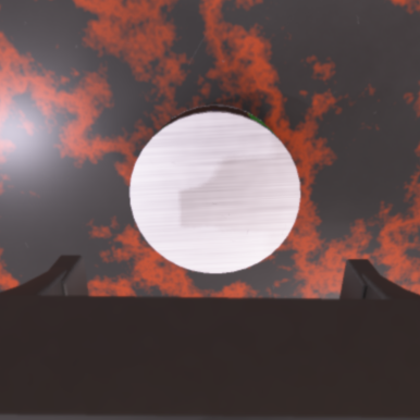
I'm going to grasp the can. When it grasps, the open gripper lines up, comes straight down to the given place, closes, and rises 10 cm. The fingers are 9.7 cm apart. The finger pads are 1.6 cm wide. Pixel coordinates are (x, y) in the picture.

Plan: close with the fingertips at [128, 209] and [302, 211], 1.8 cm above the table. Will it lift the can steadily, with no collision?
Yes.
